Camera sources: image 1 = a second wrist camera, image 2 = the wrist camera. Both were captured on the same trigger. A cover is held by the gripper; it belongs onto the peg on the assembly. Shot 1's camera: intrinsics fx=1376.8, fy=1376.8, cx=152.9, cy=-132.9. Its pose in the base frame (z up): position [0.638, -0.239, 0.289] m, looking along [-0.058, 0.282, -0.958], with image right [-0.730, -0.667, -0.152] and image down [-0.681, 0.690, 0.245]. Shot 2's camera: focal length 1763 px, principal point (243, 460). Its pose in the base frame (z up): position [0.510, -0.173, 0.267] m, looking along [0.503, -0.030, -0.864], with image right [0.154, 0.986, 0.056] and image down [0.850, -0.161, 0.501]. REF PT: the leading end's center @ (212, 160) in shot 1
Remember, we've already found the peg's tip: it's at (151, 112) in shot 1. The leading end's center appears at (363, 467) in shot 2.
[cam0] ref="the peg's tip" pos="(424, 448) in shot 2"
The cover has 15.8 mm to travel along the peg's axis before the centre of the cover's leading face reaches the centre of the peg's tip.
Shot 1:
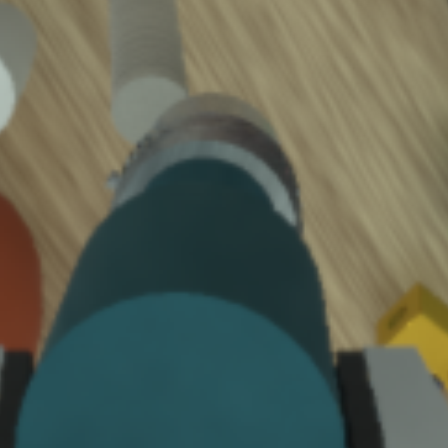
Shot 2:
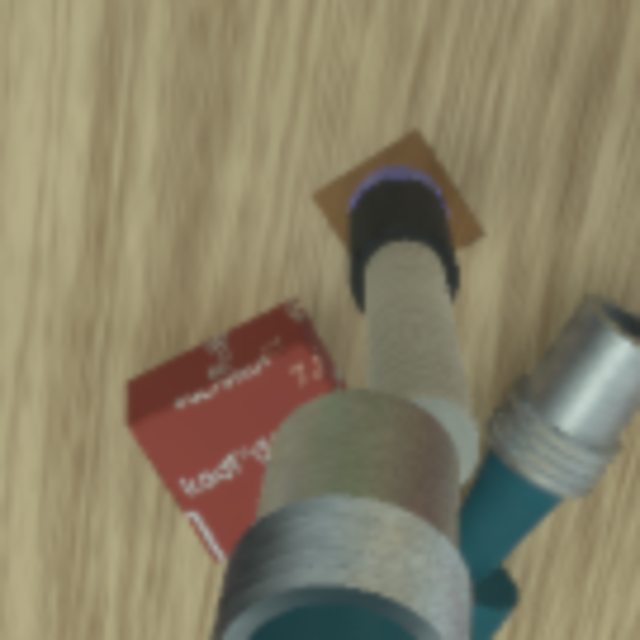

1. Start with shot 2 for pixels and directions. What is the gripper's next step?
Swing the cover's back end 6.0° to the right and 15.5° toward the viewer, pivoting on its leading end. Move the cover 6.1 mm to the right and 4.4 mm away from the viewer. Then guide it straight on.
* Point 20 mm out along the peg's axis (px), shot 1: (157, 187)
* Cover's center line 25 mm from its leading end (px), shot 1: (206, 218)
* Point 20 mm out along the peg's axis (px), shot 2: (433, 522)
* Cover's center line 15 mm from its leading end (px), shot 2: (350, 569)
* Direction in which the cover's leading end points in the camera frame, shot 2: [0.13, -0.59, 0.80]
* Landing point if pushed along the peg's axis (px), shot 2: (362, 413)
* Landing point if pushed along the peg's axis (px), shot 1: (203, 103)
